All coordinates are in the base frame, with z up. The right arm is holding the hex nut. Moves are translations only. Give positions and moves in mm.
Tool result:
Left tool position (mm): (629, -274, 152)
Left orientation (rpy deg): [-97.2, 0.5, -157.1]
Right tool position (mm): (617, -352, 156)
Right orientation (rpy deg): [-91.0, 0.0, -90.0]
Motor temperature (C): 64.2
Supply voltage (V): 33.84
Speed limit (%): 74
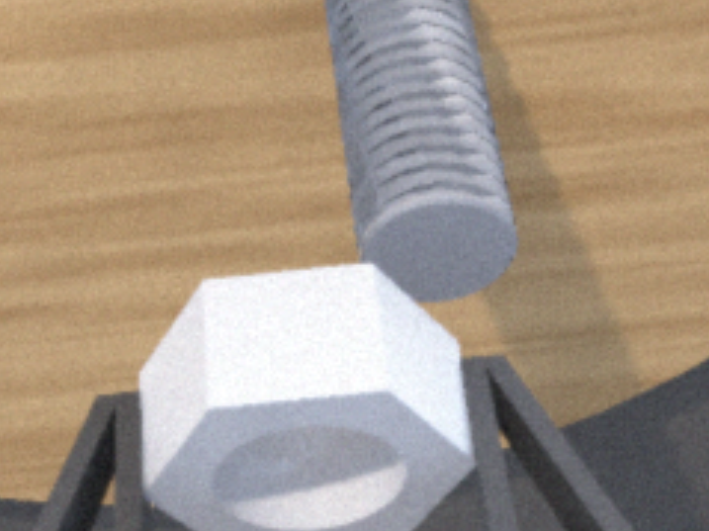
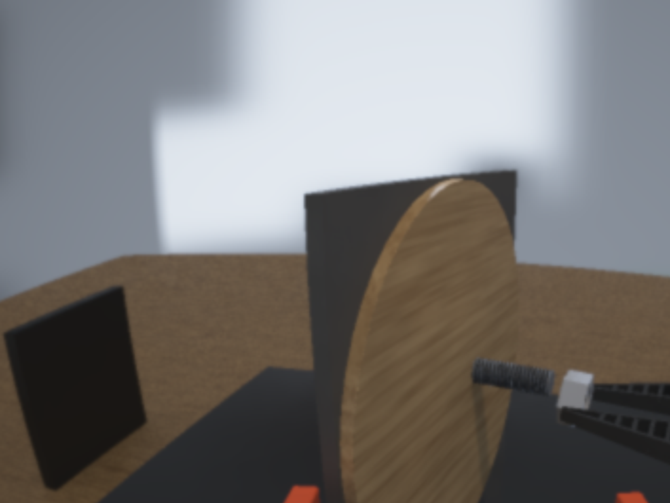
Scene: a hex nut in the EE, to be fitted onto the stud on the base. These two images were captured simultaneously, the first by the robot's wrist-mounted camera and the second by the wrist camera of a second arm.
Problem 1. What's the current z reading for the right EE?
156
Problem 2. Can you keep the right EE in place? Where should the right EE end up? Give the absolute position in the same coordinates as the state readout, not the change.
(617, -352, 156)
